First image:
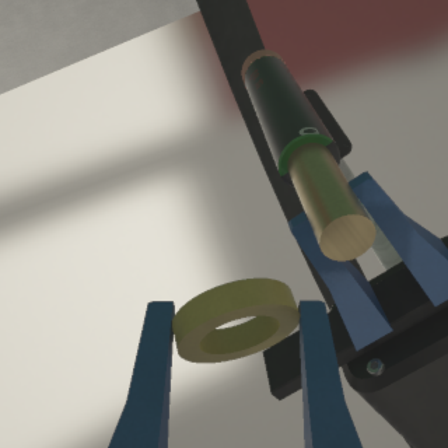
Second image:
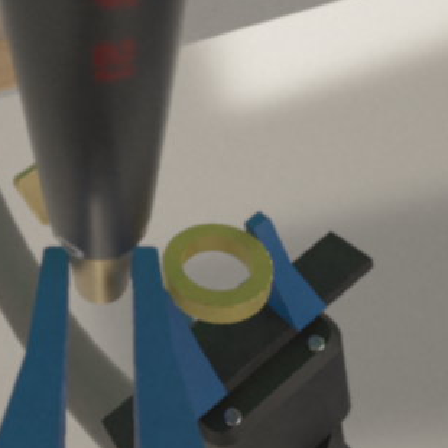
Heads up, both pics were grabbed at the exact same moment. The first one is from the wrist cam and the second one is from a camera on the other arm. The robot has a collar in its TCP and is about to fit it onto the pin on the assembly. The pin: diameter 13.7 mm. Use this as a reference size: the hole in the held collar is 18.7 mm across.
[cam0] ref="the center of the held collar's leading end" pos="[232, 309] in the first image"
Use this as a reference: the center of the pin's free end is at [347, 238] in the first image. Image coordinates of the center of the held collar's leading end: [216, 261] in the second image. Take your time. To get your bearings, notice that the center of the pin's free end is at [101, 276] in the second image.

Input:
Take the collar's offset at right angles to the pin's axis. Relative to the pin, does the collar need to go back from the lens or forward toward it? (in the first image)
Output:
Forward toward the lens, 4.2 mm.
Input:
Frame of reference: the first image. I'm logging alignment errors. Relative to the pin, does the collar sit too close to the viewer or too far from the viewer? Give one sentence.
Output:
It sits too far from the viewer.
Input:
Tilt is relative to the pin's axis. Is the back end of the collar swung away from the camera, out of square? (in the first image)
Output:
Yes
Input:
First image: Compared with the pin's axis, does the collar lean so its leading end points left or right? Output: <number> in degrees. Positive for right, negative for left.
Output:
-3
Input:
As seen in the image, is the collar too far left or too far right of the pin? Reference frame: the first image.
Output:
Too far left
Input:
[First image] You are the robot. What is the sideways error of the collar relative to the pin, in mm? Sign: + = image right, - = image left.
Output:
-30.8 mm
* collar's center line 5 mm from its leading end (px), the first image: [238, 329]
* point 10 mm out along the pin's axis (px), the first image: [361, 265]
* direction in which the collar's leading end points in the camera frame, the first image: [-0.27, -0.77, 0.58]
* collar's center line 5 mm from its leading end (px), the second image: [215, 273]
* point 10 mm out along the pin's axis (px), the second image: [101, 288]
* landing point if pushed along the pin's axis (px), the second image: [221, 251]
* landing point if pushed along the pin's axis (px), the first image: [229, 288]
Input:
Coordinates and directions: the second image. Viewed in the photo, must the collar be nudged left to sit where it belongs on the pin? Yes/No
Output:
Yes
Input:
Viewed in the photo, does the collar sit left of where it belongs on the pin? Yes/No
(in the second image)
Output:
No
